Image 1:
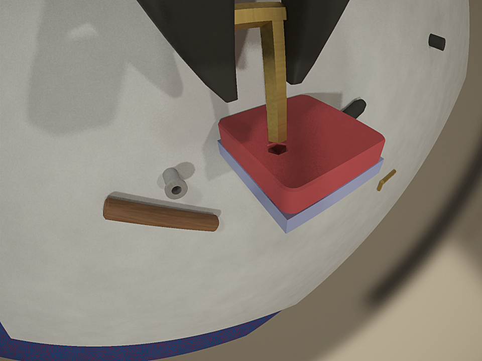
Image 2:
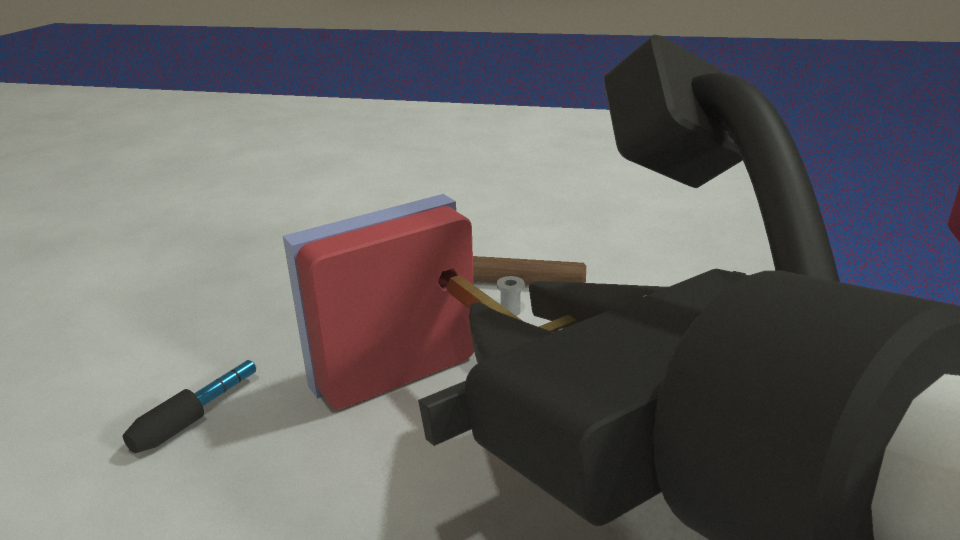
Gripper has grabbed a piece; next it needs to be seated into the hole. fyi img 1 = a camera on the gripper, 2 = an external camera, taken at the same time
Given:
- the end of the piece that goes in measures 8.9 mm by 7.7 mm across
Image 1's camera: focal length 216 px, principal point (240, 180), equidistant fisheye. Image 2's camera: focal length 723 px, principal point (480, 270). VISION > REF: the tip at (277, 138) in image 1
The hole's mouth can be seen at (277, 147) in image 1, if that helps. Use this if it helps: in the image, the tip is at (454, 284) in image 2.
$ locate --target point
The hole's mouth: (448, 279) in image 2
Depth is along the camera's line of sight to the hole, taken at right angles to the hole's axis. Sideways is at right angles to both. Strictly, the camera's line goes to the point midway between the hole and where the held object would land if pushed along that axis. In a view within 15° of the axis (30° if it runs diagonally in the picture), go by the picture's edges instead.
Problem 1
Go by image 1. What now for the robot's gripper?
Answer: It's lined up and straight, so slide it straight in.
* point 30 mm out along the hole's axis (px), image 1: (275, 83)
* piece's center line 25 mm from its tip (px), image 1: (275, 83)
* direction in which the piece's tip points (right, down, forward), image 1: [0.12, 0.71, 0.69]
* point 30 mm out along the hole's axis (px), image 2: (489, 311)
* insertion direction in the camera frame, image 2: [-0.54, -0.38, 0.75]
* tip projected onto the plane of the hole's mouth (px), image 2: (448, 279)
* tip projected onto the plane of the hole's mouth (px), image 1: (277, 147)
